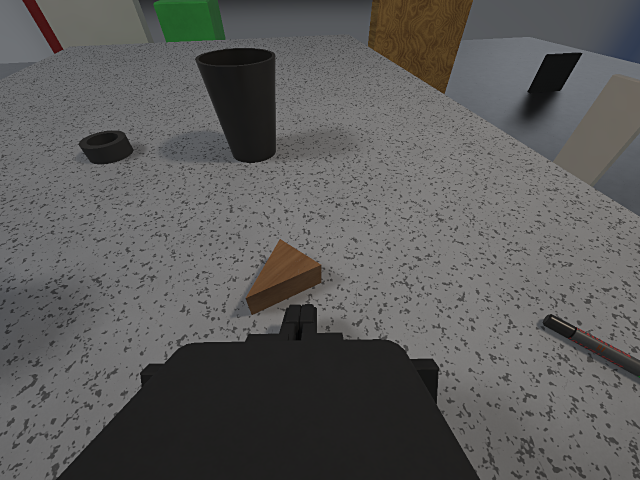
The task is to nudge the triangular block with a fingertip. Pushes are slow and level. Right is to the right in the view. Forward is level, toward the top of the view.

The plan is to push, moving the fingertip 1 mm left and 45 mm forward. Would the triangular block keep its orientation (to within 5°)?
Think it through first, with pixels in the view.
The push goes from (301, 316) to (304, 257).
In the view, it goes mostly up.
The center of mass is at (284, 274).
The push's line passes right of the center of mass.
Pushing up, right of the center of mass, turns it counterclockwise.
Answer: No

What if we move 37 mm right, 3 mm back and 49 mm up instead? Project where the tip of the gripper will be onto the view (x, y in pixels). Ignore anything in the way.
(378, 269)

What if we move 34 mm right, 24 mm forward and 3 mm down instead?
(355, 285)

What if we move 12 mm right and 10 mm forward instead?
(322, 302)
